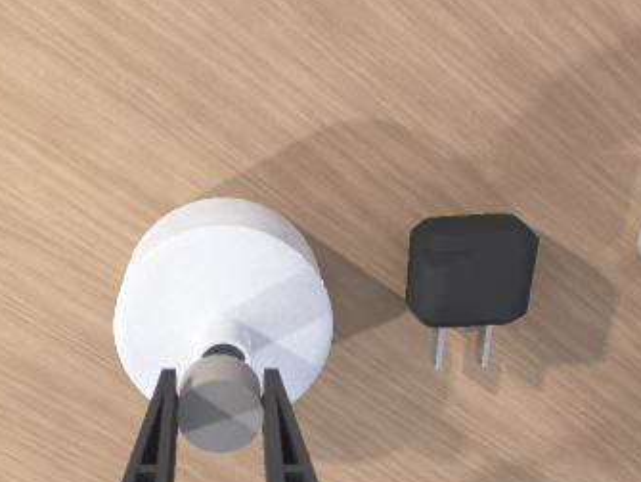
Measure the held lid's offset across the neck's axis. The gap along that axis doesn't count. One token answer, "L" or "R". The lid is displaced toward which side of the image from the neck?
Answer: L
